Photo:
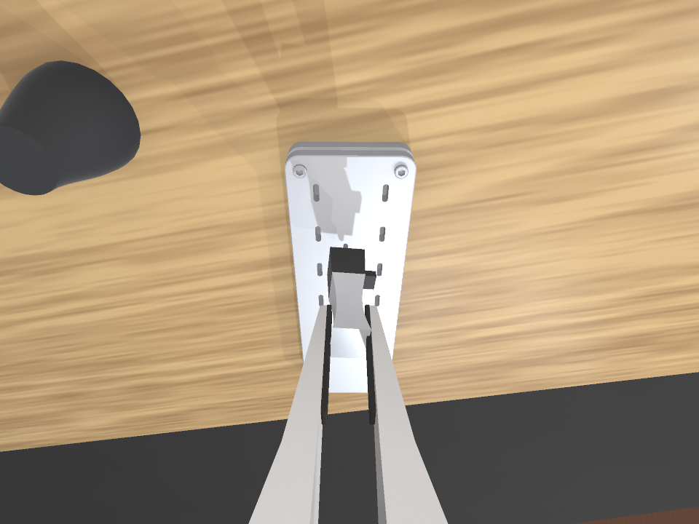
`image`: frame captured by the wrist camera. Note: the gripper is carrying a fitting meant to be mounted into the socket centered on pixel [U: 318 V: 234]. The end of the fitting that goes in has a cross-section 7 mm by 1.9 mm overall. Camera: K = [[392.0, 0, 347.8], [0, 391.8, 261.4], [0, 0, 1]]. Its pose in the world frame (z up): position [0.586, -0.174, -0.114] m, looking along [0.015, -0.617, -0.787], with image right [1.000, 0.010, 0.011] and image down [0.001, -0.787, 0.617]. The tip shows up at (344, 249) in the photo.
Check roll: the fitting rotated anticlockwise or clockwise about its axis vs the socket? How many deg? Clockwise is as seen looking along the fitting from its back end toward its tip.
6° clockwise
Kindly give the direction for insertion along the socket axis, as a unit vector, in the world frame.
[0.00, 0.00, -1.00]
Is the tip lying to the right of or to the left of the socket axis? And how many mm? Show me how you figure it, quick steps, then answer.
Tip at (344, 249), socket at (318, 234)
Gap along the axis ≈ 4.3 mm
Pushed straight in, it lands at (344, 243)
Its miss has a component of 27.0 px to the right
Scale that way ≈ 2.5 px/mm
Offset = 27.0 / 2.5 = 10.8 mm
So: 10.8 mm right
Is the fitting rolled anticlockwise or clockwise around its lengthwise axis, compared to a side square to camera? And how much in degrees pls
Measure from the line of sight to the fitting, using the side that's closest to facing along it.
8° clockwise
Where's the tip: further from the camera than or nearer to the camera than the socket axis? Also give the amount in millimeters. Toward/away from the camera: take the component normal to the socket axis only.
3.9 mm further
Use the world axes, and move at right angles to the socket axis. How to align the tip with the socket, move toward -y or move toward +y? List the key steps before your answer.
Move to the right ≈ -10.8 mm, along [1.00, -0.05, 0.00]
Move further from the camera ≈ -3.9 mm, along [-0.05, -1.00, 0.00]
y: -10.8 × -0.05 + -3.9 × -1.0 = 4.4 mm
So: +y
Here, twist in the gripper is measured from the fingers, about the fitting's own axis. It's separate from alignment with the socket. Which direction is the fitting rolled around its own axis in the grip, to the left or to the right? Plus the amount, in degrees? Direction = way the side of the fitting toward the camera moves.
7° right
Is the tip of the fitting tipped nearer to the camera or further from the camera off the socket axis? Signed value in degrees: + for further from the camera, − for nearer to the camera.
-1
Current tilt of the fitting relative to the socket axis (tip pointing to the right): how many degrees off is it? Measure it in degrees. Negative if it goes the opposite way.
-1
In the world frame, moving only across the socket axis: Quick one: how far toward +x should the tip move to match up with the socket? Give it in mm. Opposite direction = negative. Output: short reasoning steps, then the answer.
Move to the right ≈ -10.8 mm, along [1.00, -0.05, 0.00]
Move further from the camera ≈ -3.9 mm, along [-0.05, -1.00, 0.00]
x: -10.8 × 1.0 + -3.9 × -0.05 = -10.6 mm
So: -10.6
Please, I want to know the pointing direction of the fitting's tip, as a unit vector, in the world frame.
[-0.02, 0.02, -1.00]
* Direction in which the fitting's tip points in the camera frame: [-0.03, -0.63, 0.78]
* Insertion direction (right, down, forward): [-0.01, -0.62, 0.79]
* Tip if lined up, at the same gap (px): (317, 240)
